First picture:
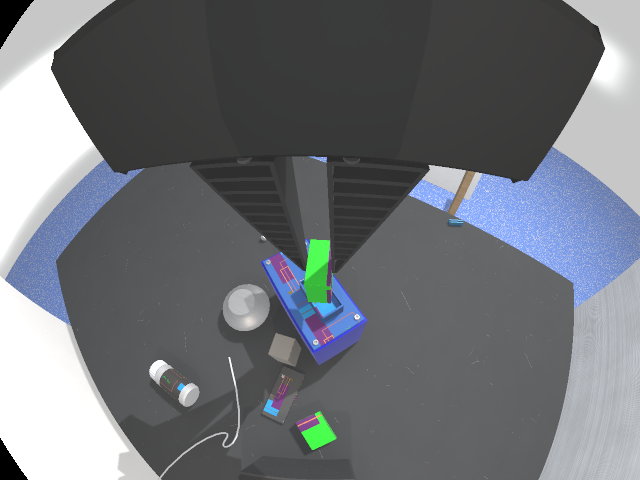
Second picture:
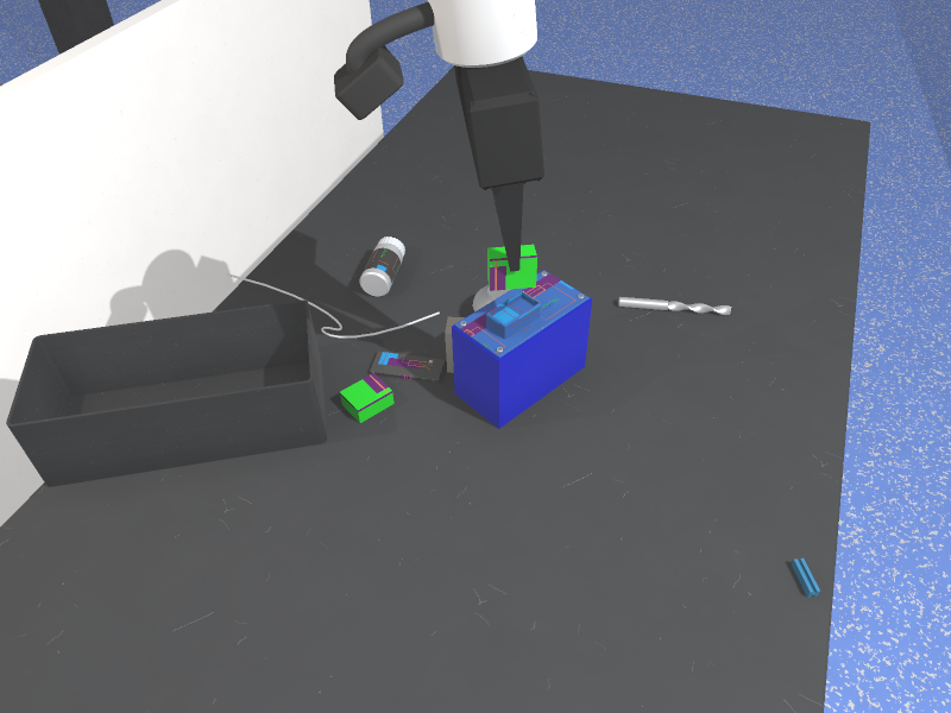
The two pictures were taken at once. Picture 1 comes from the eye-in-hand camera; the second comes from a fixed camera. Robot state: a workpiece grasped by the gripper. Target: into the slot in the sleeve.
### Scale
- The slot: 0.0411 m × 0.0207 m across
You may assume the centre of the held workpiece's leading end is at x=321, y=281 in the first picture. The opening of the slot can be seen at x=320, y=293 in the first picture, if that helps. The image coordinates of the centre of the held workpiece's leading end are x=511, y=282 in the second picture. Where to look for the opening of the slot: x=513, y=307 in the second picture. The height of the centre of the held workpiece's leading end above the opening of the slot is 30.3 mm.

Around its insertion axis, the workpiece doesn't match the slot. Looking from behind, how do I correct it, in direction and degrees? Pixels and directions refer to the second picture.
Counter-clockwise by 36°
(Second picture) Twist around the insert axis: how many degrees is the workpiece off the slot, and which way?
36°, clockwise
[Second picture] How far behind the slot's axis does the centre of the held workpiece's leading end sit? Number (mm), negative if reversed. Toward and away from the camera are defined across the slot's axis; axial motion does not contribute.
-3
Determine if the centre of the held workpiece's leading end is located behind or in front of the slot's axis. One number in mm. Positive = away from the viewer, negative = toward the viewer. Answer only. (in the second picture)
-3
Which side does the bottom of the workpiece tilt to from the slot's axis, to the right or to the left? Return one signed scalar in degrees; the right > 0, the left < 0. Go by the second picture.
0
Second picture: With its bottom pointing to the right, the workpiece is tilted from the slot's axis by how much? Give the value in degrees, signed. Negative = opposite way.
0
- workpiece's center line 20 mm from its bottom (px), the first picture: x=320, y=268
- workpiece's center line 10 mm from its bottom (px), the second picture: x=511, y=272
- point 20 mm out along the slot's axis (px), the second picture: x=514, y=289
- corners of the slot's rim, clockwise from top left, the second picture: x=488, y=312, x=522, y=292, x=538, y=302, x=505, y=324
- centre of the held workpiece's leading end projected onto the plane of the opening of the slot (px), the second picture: x=511, y=310
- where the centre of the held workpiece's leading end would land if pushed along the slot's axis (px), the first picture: x=323, y=295
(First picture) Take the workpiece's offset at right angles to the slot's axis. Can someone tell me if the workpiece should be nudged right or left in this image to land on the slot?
It should be nudged left.
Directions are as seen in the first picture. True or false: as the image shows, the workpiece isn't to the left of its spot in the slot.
True
